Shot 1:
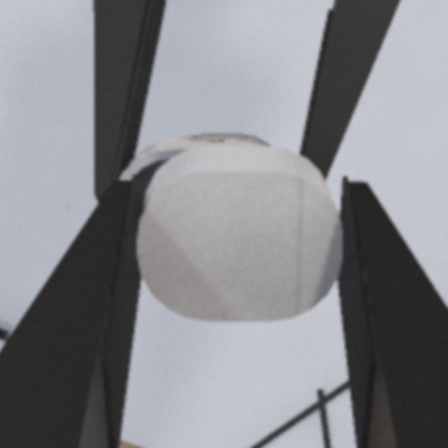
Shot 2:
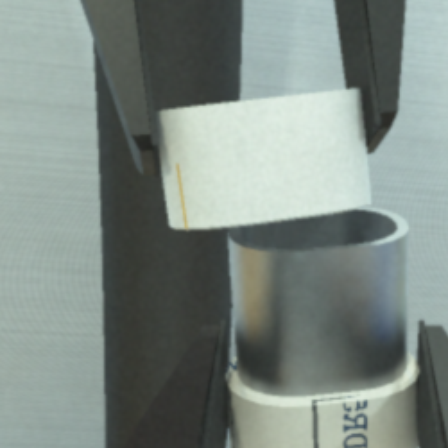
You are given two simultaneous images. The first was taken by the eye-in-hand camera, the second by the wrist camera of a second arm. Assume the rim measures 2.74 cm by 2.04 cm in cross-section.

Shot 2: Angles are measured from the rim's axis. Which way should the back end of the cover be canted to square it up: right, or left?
It should be canted right.
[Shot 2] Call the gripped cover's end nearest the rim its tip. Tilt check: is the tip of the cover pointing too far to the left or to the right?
right
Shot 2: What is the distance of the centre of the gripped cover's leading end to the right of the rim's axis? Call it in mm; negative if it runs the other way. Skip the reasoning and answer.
-7.1
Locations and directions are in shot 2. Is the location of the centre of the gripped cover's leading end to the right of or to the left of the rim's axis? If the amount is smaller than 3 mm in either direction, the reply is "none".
left
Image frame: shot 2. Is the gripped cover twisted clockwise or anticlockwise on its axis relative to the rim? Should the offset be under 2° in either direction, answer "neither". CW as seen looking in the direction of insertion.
neither
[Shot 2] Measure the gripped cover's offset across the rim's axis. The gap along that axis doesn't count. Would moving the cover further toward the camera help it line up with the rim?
No
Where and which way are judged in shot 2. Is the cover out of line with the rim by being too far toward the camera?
Yes
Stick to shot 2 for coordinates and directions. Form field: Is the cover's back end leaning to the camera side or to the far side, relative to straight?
The back end leans 11° to the far side.
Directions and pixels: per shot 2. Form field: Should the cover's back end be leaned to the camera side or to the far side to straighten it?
The back end should be leaned 11° to the camera side.
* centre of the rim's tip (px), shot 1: (194, 213)
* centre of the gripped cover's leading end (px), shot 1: (238, 216)
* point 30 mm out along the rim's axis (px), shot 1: (180, 230)
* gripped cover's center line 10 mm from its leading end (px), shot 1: (239, 234)
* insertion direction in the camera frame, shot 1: [0.05, -0.10, 0.99]
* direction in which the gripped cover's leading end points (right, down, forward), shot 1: [0.00, -0.30, 0.95]
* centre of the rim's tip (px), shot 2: (318, 227)
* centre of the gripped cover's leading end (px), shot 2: (270, 214)
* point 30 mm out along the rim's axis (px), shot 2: (312, 22)
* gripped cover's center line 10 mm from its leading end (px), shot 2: (262, 146)
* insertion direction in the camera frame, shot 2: [0.02, 0.90, 0.43]
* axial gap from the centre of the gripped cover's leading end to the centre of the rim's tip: 2.7 mm
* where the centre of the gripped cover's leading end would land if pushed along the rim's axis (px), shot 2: (271, 231)
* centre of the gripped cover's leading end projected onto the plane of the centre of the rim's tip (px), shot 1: (238, 214)
